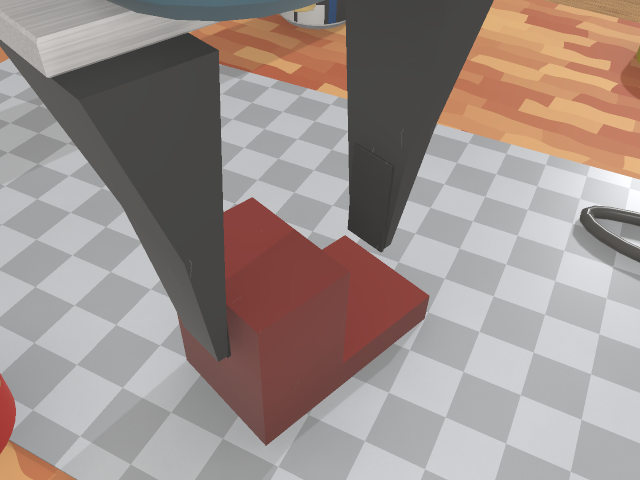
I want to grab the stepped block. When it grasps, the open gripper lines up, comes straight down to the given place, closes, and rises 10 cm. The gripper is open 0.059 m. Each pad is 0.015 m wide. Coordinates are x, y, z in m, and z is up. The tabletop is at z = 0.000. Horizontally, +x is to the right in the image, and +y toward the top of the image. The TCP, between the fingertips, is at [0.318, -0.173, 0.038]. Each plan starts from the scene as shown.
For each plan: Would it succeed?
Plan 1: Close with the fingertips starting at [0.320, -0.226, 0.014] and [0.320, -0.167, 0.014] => No.
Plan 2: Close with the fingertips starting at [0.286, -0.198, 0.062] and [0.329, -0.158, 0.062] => No.
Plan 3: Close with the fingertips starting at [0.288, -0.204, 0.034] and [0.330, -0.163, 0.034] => Yes.
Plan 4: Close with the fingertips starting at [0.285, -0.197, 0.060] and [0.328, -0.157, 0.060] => No.
